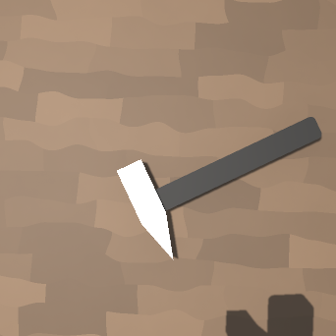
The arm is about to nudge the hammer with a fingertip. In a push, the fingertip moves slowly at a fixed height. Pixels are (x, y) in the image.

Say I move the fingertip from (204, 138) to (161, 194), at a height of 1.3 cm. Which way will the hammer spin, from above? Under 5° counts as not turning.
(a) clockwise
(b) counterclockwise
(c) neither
a
